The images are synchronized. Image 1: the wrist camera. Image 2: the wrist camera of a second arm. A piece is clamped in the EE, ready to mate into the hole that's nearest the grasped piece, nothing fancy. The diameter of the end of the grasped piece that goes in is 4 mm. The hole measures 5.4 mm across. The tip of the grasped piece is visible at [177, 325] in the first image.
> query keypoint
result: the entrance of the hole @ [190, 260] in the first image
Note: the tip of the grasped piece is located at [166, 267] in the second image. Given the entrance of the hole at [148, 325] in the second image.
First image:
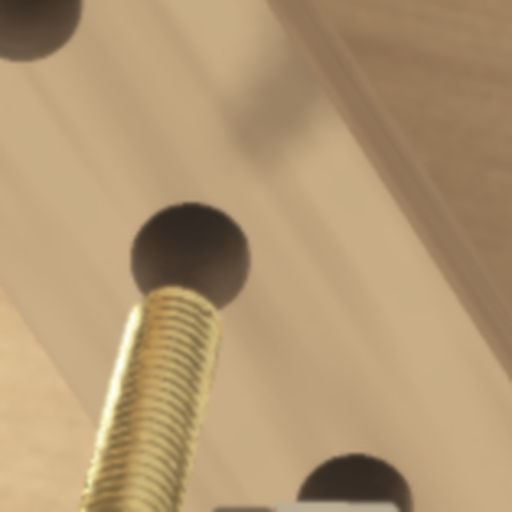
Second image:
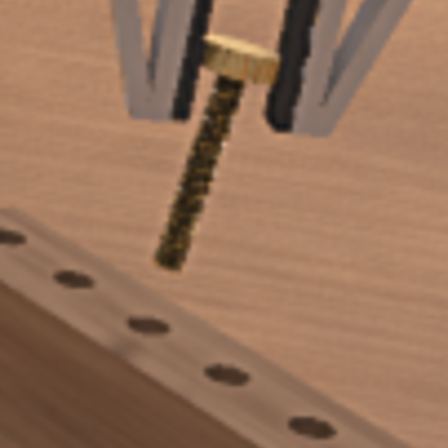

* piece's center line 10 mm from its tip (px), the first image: [144, 453]
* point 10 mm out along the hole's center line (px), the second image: [164, 248]
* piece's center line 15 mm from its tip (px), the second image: [208, 145]
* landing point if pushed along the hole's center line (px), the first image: [173, 260]
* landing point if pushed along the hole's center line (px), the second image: [154, 326]
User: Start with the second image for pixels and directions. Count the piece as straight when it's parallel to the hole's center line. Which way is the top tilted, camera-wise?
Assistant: Away from the camera.
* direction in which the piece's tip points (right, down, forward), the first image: [0.15, -0.32, 0.94]
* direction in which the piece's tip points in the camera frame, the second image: [-0.24, 0.90, 0.35]
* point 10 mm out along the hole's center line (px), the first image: [197, 347]
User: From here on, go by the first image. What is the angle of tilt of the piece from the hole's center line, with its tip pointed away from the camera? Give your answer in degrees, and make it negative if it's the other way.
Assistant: -7
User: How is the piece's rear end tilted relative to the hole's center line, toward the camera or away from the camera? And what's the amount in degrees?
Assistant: 7 deg away
